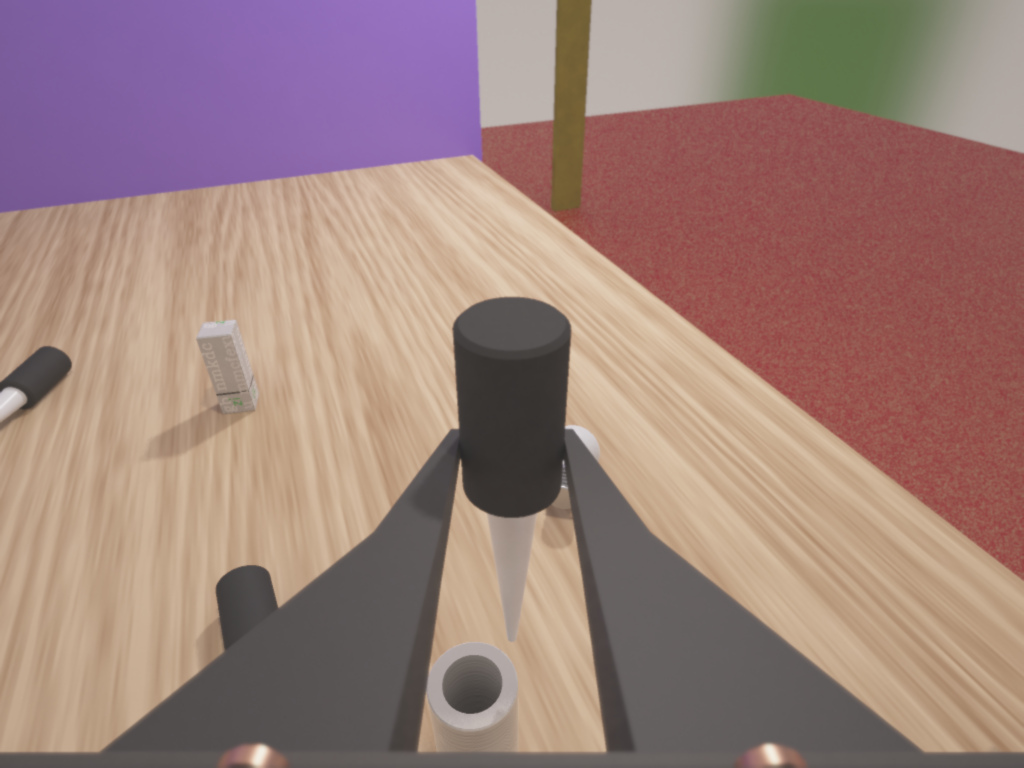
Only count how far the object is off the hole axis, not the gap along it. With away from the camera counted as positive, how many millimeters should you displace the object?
-4.5 mm
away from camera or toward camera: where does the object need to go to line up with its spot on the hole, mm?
toward camera, 4.5 mm
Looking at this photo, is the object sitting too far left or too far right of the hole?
It's sitting too far right.
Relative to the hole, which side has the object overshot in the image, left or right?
Right
